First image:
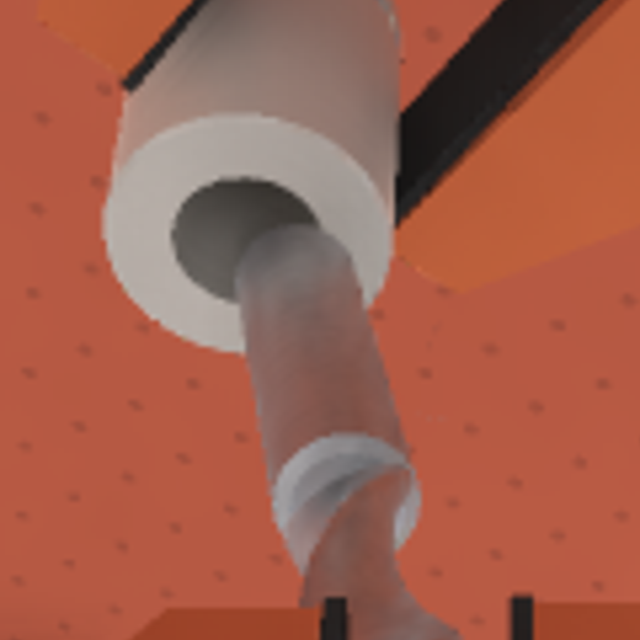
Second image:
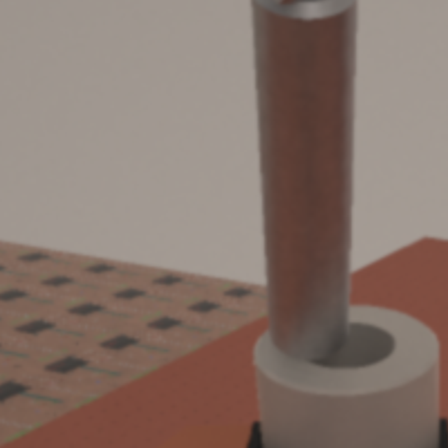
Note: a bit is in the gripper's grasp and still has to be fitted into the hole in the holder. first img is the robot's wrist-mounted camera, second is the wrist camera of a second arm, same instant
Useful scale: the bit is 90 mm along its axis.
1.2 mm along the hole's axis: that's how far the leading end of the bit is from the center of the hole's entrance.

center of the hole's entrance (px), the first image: [248, 242]
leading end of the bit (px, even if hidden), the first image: [295, 279]
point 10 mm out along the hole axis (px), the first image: [238, 328]
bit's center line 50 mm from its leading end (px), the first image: [364, 577]
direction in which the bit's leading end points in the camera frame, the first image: [-0.17, -0.49, 0.85]
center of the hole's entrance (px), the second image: [346, 344]
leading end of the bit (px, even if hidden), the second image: [309, 336]
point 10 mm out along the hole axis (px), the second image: [342, 259]
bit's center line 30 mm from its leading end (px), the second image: [305, 94]
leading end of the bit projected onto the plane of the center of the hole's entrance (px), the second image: [309, 346]
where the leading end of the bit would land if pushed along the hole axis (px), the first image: [296, 269]
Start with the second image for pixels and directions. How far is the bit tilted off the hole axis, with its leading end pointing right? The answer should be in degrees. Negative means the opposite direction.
-2
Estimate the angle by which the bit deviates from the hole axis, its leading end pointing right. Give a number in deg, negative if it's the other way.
-2
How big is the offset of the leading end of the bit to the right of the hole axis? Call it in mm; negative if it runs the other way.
-4.0
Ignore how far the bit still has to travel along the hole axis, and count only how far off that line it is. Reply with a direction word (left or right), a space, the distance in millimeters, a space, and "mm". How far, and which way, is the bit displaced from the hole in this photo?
left 4.0 mm
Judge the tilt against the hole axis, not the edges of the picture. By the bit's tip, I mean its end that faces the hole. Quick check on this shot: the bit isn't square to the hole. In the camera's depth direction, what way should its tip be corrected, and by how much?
Toward the camera, 18°
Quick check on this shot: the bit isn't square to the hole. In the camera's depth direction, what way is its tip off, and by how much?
Away from the camera, 18°
